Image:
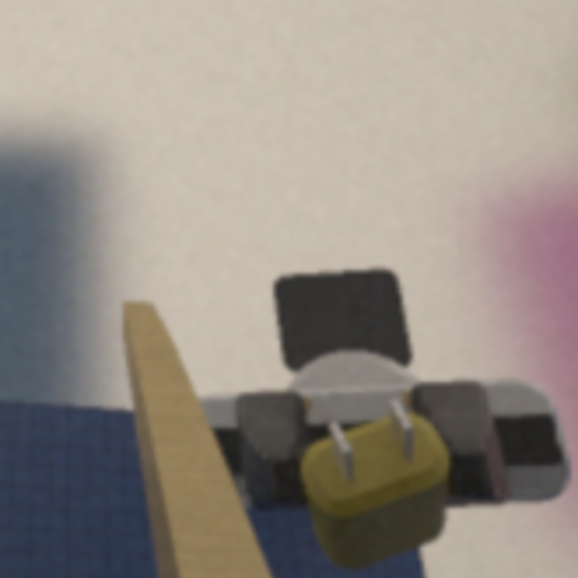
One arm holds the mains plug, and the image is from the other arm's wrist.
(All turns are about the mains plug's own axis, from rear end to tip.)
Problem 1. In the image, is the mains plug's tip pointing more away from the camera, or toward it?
Toward
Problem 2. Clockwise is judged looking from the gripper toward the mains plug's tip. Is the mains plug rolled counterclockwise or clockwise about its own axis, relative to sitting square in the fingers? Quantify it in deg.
18.4° clockwise
